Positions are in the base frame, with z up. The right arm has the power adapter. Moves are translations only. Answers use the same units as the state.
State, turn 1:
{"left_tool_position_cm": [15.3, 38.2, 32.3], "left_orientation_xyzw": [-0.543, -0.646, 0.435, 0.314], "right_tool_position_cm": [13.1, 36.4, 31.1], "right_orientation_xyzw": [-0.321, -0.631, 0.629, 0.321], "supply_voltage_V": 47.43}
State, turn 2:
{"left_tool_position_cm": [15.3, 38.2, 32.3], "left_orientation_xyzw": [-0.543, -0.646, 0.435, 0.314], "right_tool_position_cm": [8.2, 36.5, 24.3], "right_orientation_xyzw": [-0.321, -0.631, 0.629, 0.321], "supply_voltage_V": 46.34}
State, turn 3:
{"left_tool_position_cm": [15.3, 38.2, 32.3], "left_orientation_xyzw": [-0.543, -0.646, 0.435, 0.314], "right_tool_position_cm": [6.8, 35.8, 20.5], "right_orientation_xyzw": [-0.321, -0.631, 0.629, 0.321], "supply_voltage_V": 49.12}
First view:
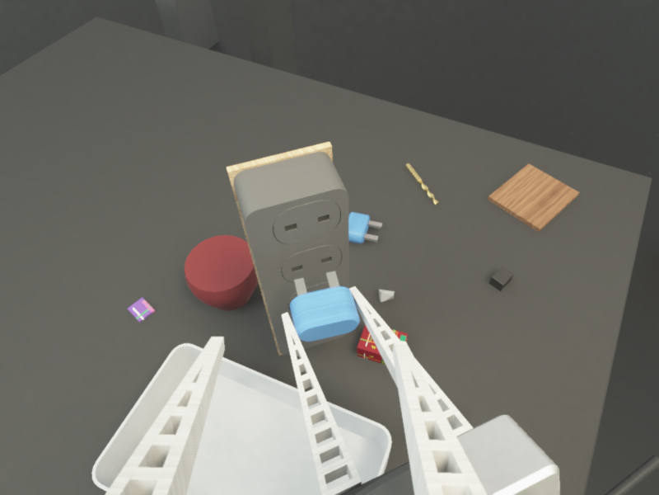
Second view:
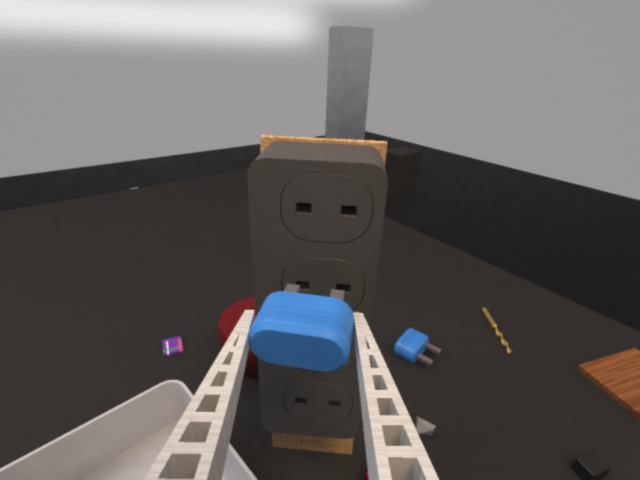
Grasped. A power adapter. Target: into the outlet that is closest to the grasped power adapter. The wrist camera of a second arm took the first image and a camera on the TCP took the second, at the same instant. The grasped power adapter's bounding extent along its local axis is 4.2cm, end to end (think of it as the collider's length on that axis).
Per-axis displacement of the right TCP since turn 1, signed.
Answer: [-6.3, -0.6, -10.6]
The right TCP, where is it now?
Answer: [6.8, 35.8, 20.5]
